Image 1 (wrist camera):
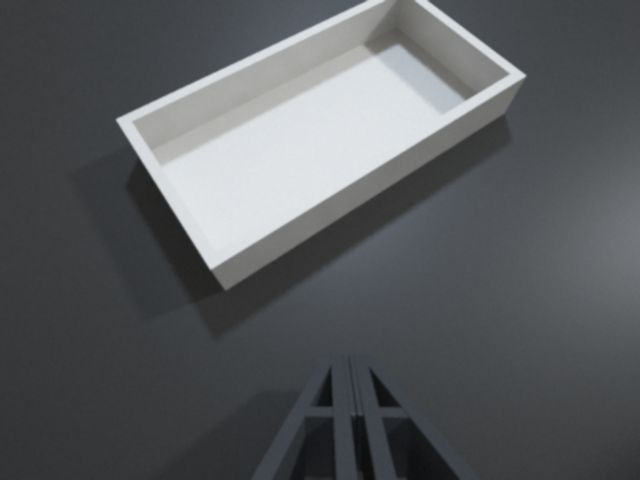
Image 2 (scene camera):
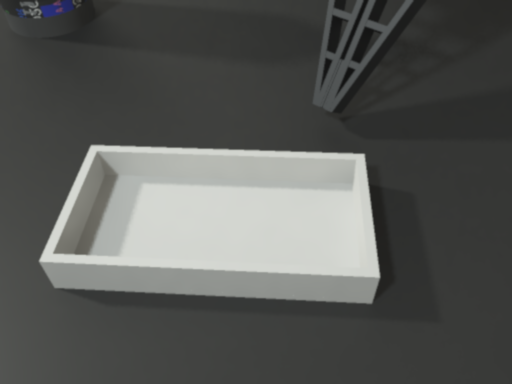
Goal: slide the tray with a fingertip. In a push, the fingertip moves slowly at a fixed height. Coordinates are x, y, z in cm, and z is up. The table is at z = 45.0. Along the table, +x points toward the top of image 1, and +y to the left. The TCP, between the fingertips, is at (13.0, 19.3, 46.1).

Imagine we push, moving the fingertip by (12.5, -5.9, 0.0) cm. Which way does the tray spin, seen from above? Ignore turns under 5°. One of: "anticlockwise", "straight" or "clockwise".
anticlockwise
